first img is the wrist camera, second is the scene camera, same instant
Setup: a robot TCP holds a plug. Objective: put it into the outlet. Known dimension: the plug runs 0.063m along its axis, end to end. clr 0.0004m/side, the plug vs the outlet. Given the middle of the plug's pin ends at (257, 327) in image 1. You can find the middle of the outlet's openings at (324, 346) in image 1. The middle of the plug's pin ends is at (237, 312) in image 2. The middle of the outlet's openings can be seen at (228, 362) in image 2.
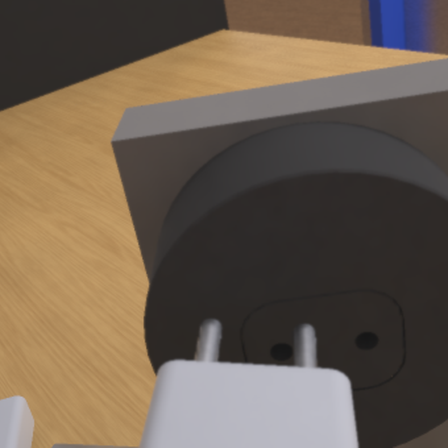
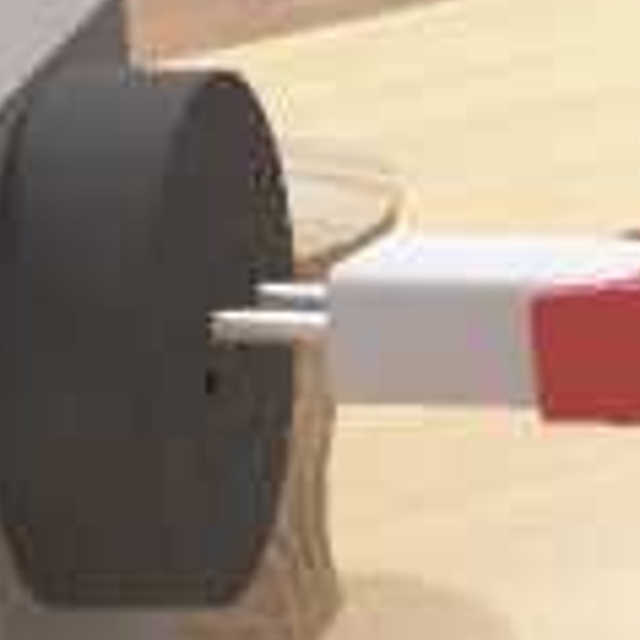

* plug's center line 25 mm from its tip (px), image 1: (250, 434)
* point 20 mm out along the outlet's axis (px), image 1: (339, 423)
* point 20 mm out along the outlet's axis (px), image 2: (359, 362)
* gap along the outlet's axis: 6 mm
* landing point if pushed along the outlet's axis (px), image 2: (197, 312)
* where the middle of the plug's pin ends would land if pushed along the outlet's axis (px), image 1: (256, 308)

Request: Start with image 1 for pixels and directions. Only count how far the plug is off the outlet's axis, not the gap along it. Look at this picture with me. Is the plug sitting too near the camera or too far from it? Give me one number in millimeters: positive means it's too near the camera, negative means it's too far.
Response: +13 mm

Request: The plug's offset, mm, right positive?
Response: -14 mm

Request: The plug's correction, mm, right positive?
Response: 14 mm

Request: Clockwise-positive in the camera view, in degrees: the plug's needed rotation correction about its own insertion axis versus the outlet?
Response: -9.2°

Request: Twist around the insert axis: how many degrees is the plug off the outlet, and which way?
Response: 9.2°, clockwise

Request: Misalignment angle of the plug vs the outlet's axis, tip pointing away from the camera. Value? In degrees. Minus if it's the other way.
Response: -0.1

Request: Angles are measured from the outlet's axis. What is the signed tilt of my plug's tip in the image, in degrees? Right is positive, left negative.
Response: 4.9°

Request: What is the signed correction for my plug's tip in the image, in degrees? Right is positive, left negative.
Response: -4.9°

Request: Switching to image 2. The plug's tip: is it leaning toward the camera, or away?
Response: away
